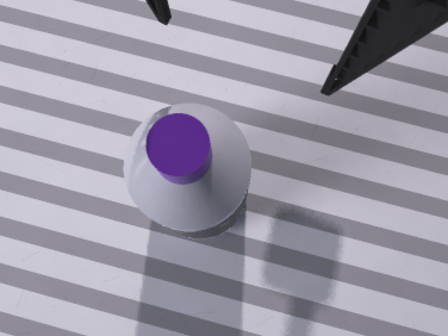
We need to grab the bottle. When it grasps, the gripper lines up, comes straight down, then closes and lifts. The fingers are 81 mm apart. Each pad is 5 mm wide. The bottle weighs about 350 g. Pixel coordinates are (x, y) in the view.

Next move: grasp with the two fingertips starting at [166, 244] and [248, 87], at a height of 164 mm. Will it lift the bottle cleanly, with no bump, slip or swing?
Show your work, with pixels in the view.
Way in: clear.
The fingers overlap it by 13 mm from their tips.
They meet a corner or a slope.
That's too steep for friction to hold.
Answer: No.
